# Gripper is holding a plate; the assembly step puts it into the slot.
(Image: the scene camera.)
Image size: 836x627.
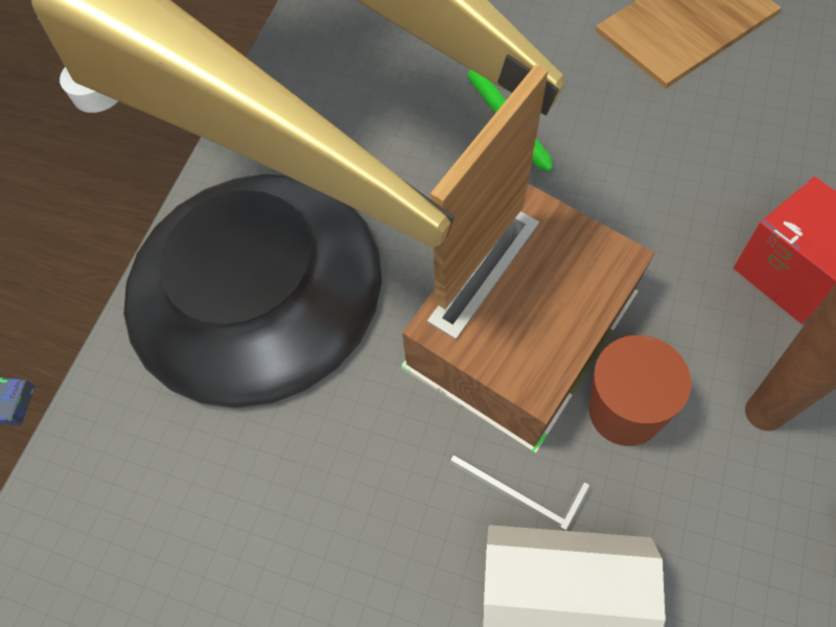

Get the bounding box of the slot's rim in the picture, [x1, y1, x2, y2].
[441, 217, 526, 325]

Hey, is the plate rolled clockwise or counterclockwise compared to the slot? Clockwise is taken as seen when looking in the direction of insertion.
Clockwise

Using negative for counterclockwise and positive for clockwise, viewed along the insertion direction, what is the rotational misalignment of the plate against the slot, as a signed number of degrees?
+2°

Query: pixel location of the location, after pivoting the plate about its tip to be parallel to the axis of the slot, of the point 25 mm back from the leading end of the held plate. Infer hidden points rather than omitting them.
(484, 220)

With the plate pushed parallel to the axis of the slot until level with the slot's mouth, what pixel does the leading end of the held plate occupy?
(479, 267)

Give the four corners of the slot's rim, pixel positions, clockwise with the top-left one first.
(515, 217), (526, 224), (452, 325), (441, 318)

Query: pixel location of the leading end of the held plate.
(480, 254)

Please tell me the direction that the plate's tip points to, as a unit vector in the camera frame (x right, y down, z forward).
[0.04, 0.36, 0.93]

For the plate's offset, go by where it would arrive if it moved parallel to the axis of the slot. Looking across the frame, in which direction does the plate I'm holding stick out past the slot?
To the left.

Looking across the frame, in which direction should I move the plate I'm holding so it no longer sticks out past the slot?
To the right.

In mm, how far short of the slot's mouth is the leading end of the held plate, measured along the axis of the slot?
10.7 mm

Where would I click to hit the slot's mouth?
(484, 269)

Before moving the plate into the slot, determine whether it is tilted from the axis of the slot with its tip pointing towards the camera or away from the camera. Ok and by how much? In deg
2 degrees away

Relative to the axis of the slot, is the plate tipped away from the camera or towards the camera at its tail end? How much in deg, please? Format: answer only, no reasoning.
2 degrees towards

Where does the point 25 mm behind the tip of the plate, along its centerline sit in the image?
(483, 223)
